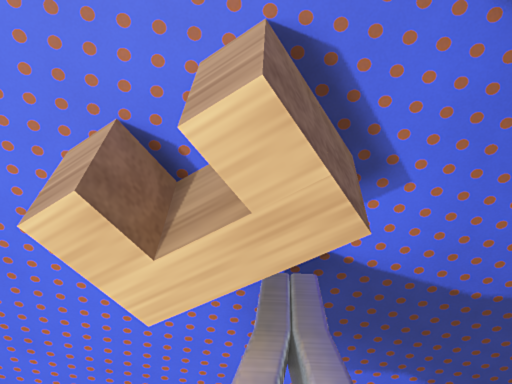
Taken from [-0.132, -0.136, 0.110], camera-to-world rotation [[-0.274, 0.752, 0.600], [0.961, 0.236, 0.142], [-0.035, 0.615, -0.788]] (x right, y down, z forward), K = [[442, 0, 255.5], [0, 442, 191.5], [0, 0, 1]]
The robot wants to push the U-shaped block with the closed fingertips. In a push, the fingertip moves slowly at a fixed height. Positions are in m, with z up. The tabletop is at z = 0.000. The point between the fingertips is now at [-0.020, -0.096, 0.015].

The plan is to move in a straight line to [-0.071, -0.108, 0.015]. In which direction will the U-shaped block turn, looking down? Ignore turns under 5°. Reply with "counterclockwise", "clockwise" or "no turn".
counterclockwise

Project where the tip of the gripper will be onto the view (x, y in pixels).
[305, 165]

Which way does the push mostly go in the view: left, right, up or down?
up

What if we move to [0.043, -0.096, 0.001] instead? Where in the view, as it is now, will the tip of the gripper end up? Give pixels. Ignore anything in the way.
[242, 358]

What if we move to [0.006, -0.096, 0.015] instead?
[265, 339]

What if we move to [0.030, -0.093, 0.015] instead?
[254, 372]
